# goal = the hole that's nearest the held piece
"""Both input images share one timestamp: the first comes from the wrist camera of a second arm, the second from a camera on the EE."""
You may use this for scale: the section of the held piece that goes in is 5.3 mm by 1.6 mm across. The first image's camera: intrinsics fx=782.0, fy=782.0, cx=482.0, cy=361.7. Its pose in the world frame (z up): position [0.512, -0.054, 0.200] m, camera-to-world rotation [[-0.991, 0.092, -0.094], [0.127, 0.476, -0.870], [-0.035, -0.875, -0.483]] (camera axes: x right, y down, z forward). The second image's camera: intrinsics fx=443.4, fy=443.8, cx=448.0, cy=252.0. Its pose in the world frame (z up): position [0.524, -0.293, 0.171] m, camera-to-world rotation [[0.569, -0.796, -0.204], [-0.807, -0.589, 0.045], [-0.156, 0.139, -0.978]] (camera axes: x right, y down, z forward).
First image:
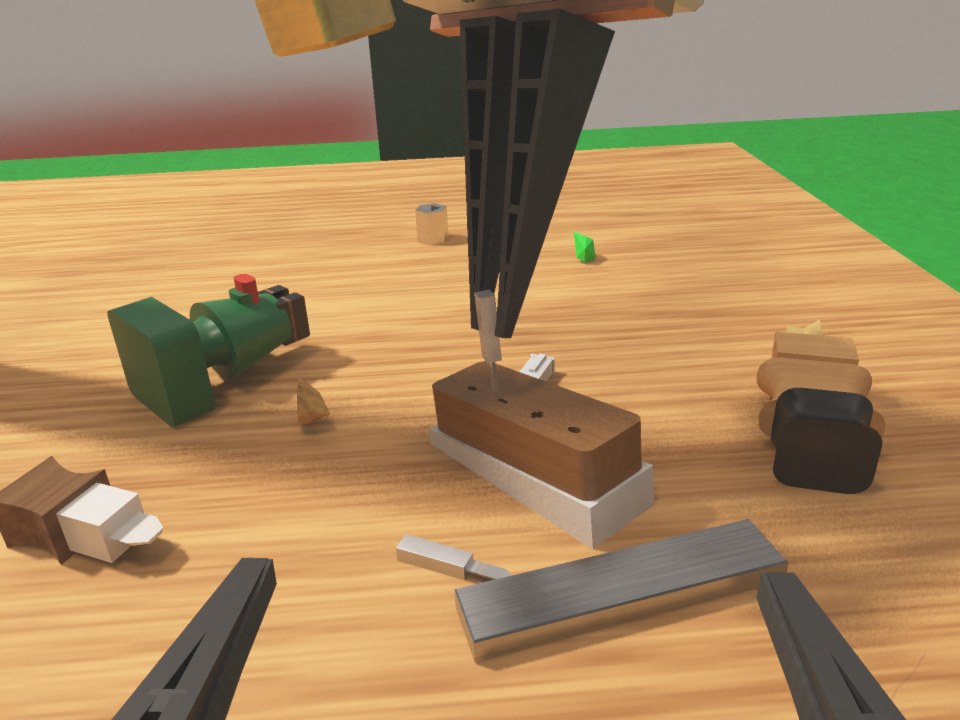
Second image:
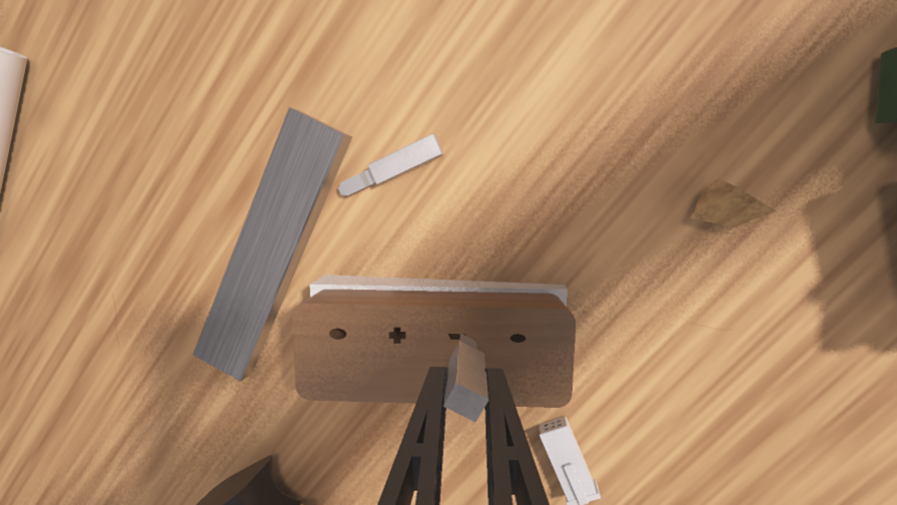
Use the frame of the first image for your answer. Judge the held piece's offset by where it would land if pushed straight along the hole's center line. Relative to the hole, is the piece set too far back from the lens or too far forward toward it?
Too far back from the lens, 2.0 mm.

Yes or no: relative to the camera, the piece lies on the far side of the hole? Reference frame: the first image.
Yes

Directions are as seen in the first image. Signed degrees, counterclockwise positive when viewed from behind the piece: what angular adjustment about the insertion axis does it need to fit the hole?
+27

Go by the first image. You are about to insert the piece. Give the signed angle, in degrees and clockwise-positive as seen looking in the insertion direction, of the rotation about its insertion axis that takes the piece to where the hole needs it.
-27°

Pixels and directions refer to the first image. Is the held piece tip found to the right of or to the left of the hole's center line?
left

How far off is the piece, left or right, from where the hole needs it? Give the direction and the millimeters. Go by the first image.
2.4 mm left
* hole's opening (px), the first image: (503, 400)
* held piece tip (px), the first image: (495, 393)
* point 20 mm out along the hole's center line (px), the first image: (497, 352)
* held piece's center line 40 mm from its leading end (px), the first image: (484, 294)
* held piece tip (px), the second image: (467, 337)
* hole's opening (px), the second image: (457, 336)
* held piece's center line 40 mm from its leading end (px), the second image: (466, 402)
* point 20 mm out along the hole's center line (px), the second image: (455, 362)
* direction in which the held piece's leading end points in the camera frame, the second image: [0.05, -0.14, 0.99]
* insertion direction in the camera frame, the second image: [0.05, -0.14, 0.99]
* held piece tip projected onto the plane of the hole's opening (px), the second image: (467, 335)
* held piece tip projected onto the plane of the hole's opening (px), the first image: (496, 399)
